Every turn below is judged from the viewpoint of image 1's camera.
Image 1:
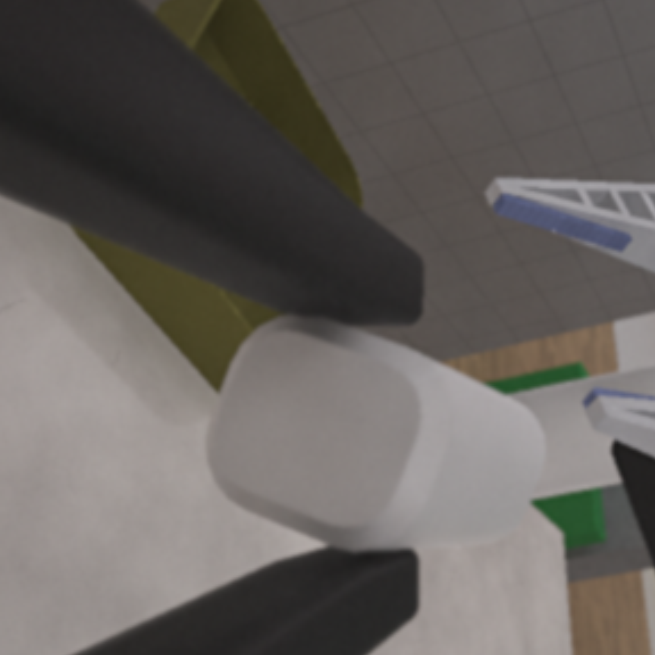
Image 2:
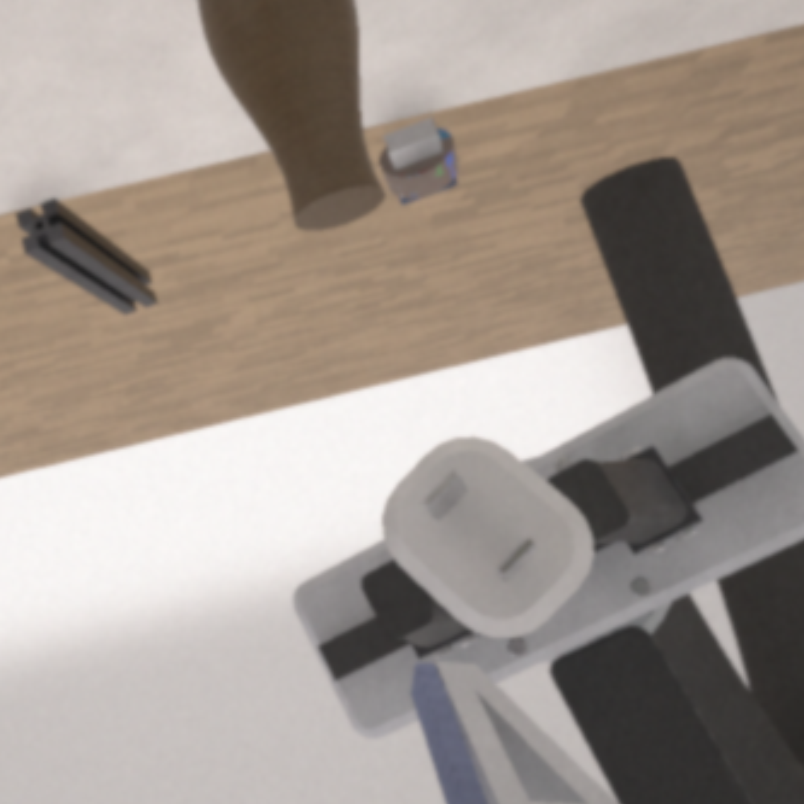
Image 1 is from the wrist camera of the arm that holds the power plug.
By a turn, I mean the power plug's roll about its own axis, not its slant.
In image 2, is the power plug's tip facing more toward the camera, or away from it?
toward

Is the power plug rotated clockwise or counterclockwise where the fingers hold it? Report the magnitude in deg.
clockwise, 19°

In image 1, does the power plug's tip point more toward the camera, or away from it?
away
